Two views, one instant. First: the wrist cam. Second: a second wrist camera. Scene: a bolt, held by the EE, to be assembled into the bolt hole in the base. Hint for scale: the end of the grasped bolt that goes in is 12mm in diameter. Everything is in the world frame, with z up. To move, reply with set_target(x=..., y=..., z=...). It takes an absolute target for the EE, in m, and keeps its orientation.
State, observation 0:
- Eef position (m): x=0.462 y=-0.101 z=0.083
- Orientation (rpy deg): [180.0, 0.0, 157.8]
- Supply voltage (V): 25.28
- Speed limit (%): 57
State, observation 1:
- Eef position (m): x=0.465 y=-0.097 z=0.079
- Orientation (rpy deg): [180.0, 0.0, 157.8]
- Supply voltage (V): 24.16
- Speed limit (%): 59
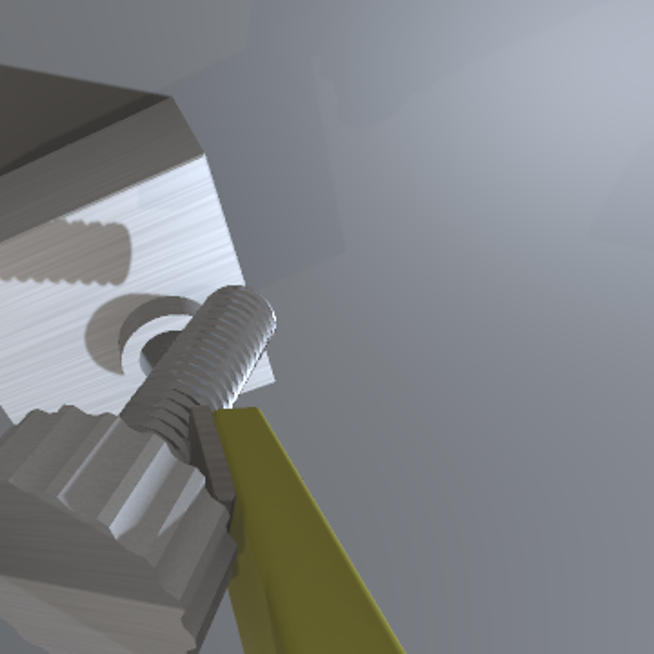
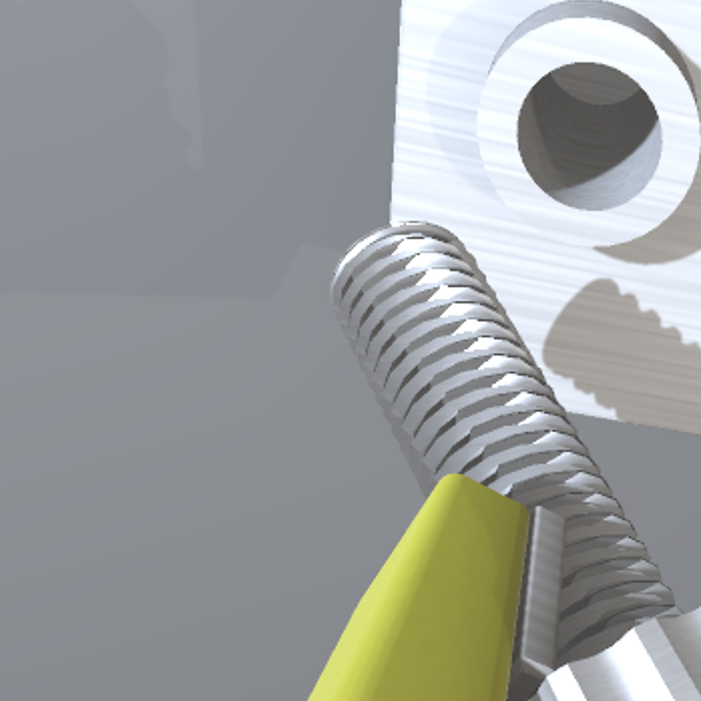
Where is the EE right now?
x=0.465 y=-0.097 z=0.079

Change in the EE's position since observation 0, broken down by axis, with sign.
x=0.003 y=0.004 z=-0.004

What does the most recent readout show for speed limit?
59%
